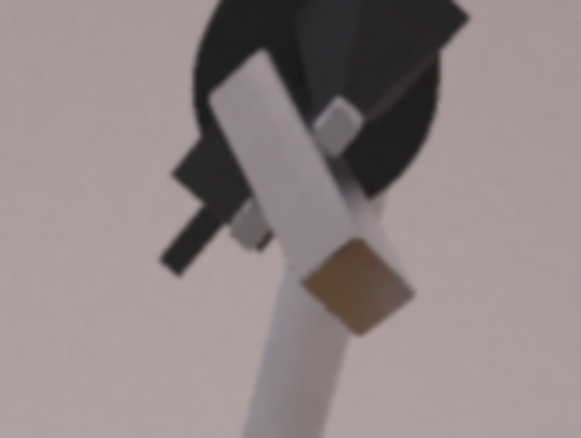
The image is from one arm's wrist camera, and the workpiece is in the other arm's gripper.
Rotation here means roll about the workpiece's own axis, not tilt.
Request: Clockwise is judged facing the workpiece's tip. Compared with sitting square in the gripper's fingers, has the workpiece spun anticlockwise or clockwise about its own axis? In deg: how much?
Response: clockwise, 12.9°
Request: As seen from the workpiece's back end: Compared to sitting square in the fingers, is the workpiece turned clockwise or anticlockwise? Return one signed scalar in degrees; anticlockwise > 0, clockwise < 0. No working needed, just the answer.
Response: 12.9
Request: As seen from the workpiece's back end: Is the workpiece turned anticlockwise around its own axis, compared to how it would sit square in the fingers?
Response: yes
